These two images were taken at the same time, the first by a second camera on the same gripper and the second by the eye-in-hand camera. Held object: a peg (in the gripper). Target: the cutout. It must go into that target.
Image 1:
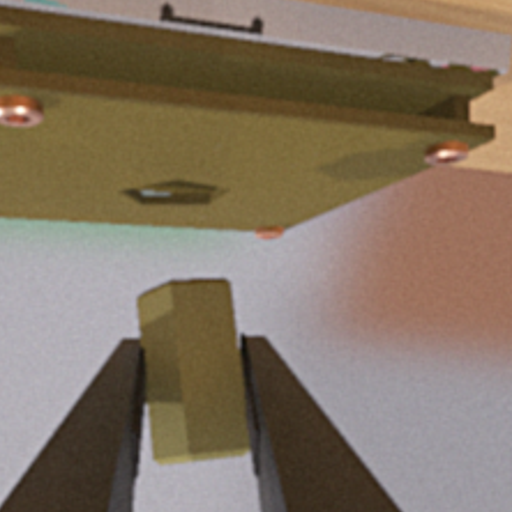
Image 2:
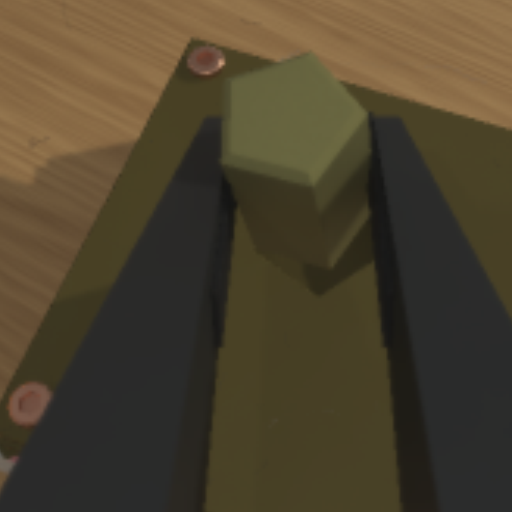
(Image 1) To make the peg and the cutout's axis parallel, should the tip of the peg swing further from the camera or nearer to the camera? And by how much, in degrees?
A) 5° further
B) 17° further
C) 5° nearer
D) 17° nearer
C
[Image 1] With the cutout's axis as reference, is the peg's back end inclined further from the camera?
No
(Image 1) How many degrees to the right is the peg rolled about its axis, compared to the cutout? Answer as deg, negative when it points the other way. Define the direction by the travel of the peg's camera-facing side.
-20
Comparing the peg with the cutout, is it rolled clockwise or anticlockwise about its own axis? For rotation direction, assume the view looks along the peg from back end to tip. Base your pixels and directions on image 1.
Anticlockwise
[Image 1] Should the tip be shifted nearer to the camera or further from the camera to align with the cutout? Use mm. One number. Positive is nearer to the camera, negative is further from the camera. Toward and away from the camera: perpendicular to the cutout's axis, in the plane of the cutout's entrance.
-6.2
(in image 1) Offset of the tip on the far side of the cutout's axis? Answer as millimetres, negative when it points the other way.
-6.2
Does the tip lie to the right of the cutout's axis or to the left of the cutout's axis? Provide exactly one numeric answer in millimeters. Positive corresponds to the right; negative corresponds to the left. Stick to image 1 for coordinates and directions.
1.7
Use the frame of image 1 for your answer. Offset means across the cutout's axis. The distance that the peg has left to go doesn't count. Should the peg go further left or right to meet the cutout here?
left
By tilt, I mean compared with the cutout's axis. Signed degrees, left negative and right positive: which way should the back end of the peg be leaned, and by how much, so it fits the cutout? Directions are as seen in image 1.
-5°
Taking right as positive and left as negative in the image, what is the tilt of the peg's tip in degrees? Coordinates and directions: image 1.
-5°
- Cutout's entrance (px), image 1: [177, 195]
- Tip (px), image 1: [187, 287]
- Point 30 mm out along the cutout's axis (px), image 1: [179, 344]
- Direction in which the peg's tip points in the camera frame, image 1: [-0.11, -0.99, 0.13]
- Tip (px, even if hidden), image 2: [309, 213]
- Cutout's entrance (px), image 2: [319, 231]
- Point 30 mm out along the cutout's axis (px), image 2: [322, 143]
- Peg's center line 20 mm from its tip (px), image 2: [296, 158]
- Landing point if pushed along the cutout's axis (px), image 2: [309, 264]
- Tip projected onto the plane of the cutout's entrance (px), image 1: [185, 187]
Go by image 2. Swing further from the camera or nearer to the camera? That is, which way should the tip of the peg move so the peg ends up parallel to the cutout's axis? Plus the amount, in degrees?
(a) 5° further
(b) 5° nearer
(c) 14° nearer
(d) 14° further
b
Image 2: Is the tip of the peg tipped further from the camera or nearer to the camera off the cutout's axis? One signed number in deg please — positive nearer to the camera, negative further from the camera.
-5
